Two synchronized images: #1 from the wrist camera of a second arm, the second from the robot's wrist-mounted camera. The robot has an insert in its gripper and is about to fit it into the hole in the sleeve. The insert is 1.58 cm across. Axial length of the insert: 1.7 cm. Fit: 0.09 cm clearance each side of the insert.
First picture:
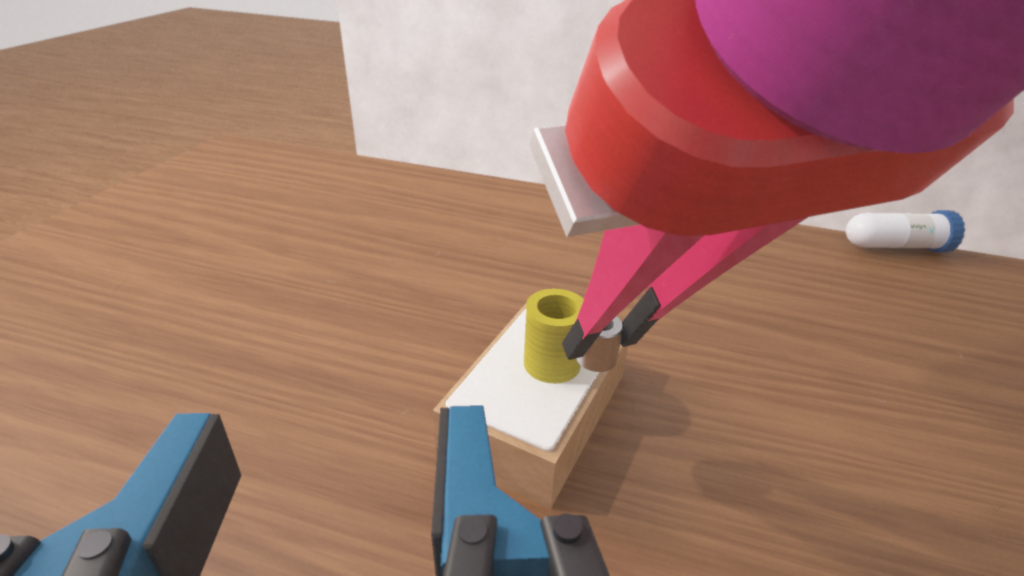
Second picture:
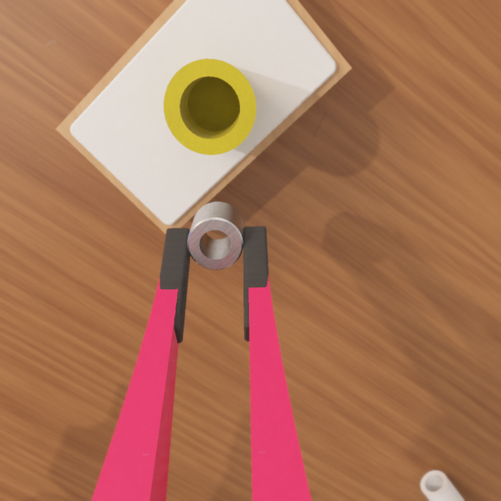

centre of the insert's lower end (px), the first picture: [596, 357]
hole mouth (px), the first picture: [557, 306]
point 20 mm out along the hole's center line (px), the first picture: [560, 267]
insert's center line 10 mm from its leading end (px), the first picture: [599, 338]
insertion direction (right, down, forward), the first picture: [-0.03, 0.82, 0.57]
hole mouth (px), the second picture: [209, 108]
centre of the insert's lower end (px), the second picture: [218, 226]
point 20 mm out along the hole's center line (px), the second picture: [204, 113]
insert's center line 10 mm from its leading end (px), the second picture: [216, 236]
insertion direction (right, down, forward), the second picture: [-0.01, -0.34, 0.94]
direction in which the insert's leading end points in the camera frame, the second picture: [-0.01, -0.35, 0.94]
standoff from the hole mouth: 0.2 mm
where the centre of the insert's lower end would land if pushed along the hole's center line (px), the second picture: [218, 225]
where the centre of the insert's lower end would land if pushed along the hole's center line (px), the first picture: [596, 358]

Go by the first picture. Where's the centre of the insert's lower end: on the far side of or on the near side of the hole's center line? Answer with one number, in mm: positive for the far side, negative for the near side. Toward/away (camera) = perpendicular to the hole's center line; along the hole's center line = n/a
-30.4

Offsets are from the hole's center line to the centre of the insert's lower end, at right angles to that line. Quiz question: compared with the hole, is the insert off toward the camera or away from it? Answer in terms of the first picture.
Toward it

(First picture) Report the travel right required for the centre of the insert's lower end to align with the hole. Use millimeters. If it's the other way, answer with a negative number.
-18.3

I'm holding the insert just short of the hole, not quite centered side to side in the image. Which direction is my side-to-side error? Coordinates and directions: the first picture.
Rightward.
